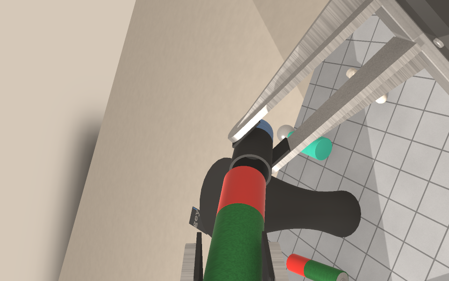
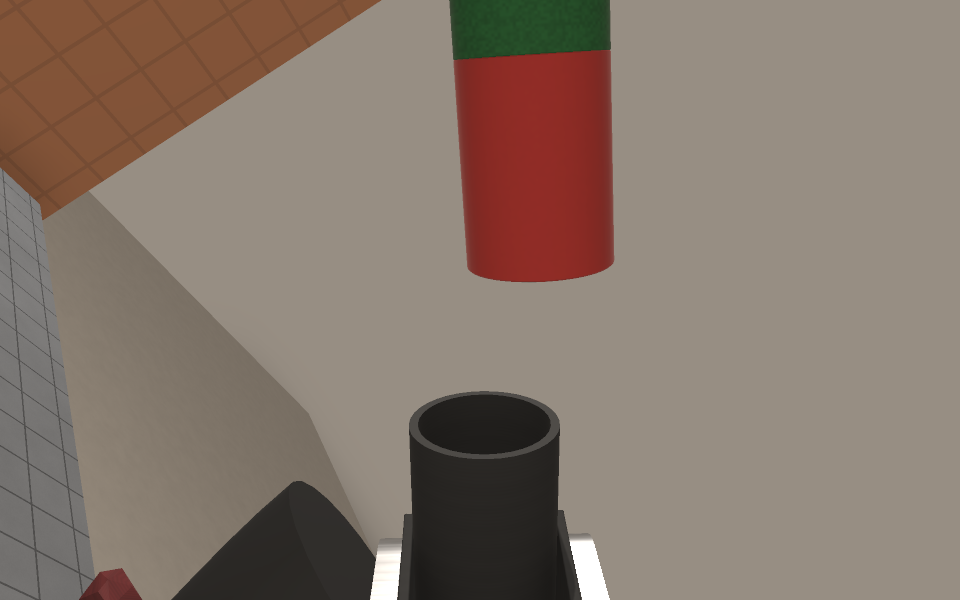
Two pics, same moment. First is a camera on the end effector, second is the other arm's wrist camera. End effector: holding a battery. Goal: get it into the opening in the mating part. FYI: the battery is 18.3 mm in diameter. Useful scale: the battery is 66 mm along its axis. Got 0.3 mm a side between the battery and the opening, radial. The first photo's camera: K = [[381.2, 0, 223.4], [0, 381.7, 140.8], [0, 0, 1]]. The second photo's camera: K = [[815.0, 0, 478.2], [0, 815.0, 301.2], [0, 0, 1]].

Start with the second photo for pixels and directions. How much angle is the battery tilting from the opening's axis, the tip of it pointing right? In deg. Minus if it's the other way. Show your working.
Tip at [540, 265]
30 mm back along its center line: [529, 12]
If it were straight, that would be at [544, 11]
The difference has a component of 14.4 px left
At about 8.75 px/mm, that's 14.4 / 8.75 = 1.6 mm
Its rear end leans asin(1.6 / 30) = 3° that way, so its tip points right
=> +3
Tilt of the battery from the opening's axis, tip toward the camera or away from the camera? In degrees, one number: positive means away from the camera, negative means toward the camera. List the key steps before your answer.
If it were straight, the battery would be seen about 75° from end-on
It's seen about 76° from end-on
Its rear end leans 76 - 75 = 1° away from the camera, so its tip points toward the camera
=> -1
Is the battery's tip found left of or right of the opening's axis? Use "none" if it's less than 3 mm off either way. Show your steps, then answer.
Tip at [540, 265], opening at [484, 422]
Gap along the axis ≈ 24.6 mm
Pushed straight in, it lands at [537, 442]
Its miss has a component of 53.2 px right
Scale that way ≈ 7.25 px/mm
Offset = 53.2 / 7.25 = 7.3 mm
=> right
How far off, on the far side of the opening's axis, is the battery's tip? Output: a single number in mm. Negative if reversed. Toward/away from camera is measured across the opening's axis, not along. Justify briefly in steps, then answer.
The second photo: tip at [540, 265], opening at [484, 422]
The first photo: tip at [244, 183], opening at [250, 173]
Let g be the gap along the axis, d the offset away from the second photo's camera, and s the offset to the right in the second photo
s ≈ 7.3 mm
In the second photo it looks 19.4 mm out along the axis: 0.9 g + 0.44 d - 0.02 s = 19.4
In the first photo it looks -1.7 mm across the axis (right is positive): -0.66 d - 0.75 s = -1.7
Solving: g = 24.5 mm, d = -5.7 mm
=> -5.7
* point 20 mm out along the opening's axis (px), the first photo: [246, 195]
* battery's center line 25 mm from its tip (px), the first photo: [239, 221]
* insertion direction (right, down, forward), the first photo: [0.13, -0.43, 0.89]
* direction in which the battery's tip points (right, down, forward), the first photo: [0.12, -0.49, 0.87]
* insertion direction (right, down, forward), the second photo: [0.01, 0.95, 0.31]
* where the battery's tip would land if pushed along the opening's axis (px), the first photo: [249, 156]
